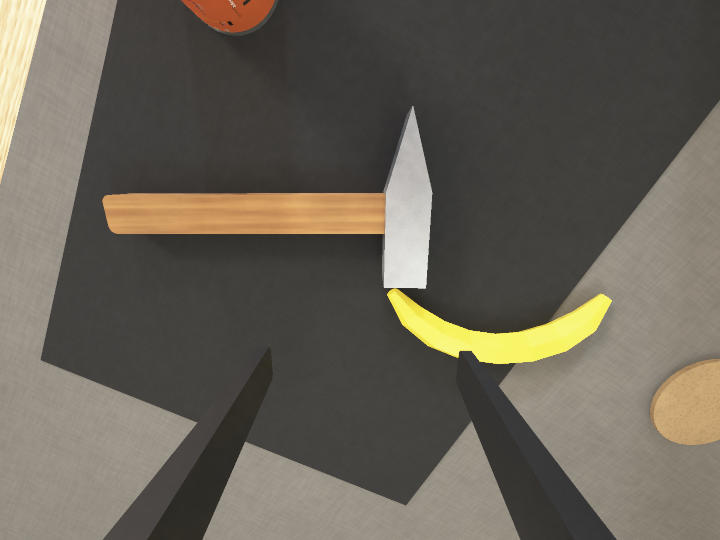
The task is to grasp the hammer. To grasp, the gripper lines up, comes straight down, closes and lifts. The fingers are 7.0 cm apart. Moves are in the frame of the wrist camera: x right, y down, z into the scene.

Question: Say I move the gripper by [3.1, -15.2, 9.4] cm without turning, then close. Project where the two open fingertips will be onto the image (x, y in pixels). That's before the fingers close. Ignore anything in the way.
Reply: [356, 99] and [458, 100]

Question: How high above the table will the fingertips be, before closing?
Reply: 0.8 cm

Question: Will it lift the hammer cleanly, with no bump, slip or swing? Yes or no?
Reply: No

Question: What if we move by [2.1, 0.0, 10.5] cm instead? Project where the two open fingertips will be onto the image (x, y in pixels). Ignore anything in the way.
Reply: [342, 317] and [438, 318]

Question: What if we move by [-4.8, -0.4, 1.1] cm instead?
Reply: [164, 344] and [332, 347]

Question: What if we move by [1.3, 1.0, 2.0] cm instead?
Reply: [313, 370] and [471, 373]

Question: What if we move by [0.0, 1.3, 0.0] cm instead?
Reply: [271, 395] and [457, 399]
